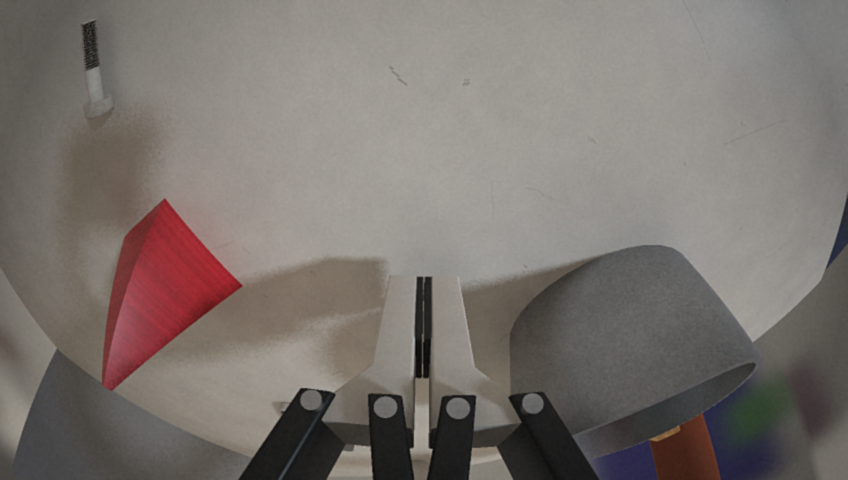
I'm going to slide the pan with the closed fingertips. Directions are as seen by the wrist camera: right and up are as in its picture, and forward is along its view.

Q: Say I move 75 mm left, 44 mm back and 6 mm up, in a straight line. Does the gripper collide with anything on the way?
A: No.
